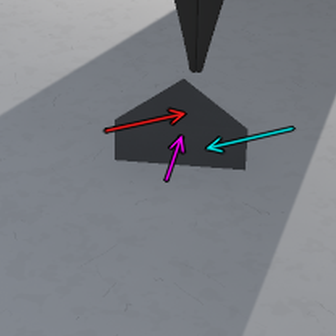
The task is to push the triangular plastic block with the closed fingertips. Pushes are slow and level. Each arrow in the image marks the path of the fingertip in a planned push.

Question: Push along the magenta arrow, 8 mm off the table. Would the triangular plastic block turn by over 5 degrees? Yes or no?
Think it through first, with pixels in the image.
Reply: The push goes from (166, 180) to (181, 137).
In the image, it goes mostly up.
The center of mass is at (181, 128). Projected to the push's height, it's at (180, 135).
The push's line passes through the center of mass.
Pushing up, through the center of mass, slides it with almost no turn.
Answer: No
